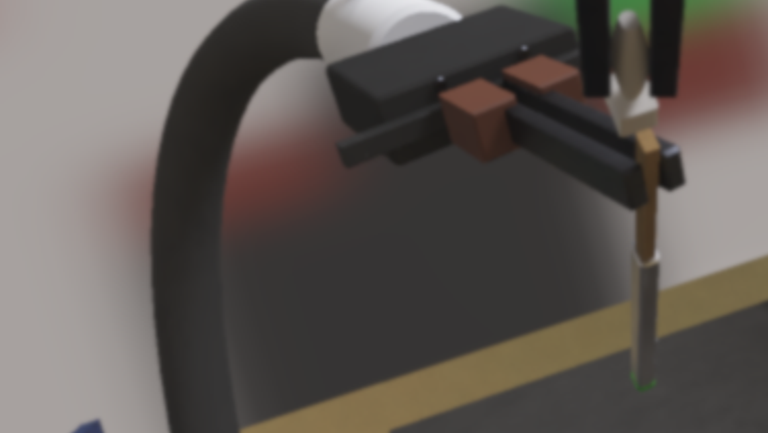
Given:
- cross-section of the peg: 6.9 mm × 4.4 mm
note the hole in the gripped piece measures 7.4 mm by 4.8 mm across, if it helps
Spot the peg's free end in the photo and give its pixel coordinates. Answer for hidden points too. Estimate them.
[647, 140]
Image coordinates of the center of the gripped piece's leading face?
[631, 111]
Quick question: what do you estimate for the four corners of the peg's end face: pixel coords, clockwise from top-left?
[635, 132], [650, 128], [660, 147], [645, 152]
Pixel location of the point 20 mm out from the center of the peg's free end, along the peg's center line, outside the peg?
[649, 91]
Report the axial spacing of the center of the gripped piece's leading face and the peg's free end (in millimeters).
15.2
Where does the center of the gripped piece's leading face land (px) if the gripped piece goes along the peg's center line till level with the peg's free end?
[631, 147]
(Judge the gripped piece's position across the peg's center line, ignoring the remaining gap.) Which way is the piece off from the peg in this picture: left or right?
left
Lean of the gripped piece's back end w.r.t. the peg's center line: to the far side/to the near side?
Near side
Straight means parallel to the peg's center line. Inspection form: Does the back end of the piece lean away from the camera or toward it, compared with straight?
The back end leans 11° toward the camera.
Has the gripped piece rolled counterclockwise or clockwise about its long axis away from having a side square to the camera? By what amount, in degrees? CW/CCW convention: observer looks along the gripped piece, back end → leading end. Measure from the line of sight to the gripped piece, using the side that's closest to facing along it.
19 degrees counterclockwise
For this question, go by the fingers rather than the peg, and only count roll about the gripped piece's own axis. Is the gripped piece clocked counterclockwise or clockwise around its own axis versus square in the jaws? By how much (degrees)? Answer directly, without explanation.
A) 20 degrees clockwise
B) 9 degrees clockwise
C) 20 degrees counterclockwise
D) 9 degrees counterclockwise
C
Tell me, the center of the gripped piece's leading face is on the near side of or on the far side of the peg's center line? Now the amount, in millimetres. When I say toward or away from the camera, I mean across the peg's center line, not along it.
2.5 mm to the near side
